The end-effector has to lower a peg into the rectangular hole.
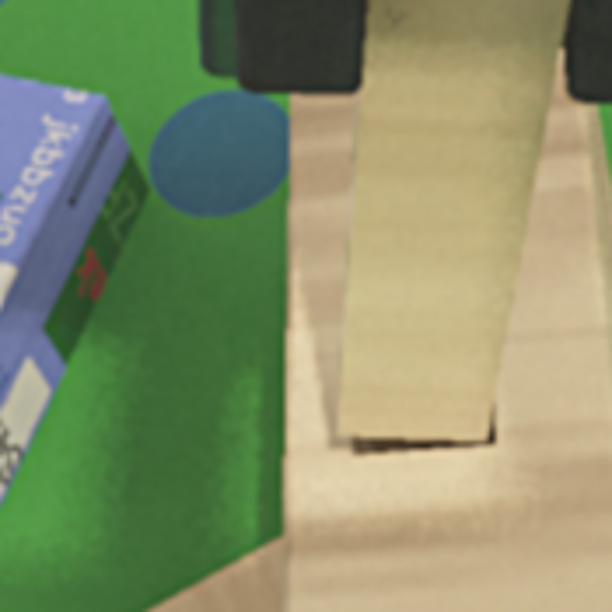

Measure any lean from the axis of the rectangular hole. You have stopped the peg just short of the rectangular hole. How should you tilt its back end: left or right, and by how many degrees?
Left, 13°
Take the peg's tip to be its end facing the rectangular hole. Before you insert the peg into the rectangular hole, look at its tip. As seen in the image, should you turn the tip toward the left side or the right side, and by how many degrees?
The right side, 13 degrees
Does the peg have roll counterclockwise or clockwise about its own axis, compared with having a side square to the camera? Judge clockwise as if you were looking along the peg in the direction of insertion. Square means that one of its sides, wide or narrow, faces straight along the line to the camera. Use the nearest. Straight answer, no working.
Counterclockwise
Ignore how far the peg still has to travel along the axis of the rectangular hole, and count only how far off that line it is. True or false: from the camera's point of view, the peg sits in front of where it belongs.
True
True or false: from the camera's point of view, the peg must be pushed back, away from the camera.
True
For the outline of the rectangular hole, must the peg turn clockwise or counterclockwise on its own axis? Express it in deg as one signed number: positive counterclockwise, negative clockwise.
1
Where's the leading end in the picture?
(411, 406)
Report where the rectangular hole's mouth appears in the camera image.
(422, 418)
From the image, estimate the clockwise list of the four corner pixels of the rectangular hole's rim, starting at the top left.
(350, 393), (492, 380), (496, 444), (351, 456)
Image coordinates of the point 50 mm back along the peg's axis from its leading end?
(453, 65)
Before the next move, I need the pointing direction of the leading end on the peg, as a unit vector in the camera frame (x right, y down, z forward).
[0.00, 0.64, 0.77]
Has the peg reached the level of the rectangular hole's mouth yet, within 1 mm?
No
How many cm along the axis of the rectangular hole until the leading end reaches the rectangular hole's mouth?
0.80 cm
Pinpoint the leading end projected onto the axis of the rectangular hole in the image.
(407, 377)
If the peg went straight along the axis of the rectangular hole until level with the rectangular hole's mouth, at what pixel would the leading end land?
(426, 446)
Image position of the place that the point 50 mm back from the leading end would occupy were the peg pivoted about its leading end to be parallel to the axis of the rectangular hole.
(290, 79)
